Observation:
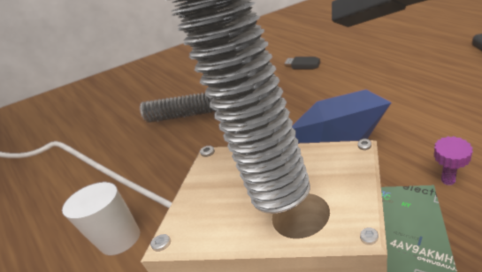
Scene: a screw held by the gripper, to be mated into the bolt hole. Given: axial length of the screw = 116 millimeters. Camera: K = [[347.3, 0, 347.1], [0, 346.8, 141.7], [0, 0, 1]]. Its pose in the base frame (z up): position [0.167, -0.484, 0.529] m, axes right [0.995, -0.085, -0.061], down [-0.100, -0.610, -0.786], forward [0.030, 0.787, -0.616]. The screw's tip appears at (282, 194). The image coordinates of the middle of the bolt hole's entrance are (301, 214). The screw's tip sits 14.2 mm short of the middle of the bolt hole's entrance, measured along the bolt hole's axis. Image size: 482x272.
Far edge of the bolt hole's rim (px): (296, 194)
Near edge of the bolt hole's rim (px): (307, 237)
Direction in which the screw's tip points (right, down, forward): [0.19, 0.84, 0.50]
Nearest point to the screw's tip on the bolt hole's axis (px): (295, 186)
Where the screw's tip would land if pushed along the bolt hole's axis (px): (289, 221)
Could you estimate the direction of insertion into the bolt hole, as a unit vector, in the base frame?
[0.00, 0.00, -1.00]
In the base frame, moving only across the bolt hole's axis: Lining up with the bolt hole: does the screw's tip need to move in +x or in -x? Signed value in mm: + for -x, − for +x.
-4.1
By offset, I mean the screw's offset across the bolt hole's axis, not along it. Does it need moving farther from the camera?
Yes.
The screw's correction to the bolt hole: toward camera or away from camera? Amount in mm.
Away from camera, 1.9 mm.
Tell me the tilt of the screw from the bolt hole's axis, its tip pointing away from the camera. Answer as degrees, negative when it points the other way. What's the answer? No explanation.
-9
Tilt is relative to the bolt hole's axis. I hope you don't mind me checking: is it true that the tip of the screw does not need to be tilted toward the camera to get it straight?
Yes
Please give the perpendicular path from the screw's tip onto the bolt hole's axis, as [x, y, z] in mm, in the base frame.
[4.1, 2.8, 0.0]
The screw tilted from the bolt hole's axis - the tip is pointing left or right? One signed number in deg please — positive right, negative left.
5
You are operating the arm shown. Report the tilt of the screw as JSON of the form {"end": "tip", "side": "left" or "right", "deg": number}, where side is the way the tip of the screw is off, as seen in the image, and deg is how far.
{"end": "tip", "side": "right", "deg": 5}
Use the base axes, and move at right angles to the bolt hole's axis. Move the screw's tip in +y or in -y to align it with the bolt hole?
+y
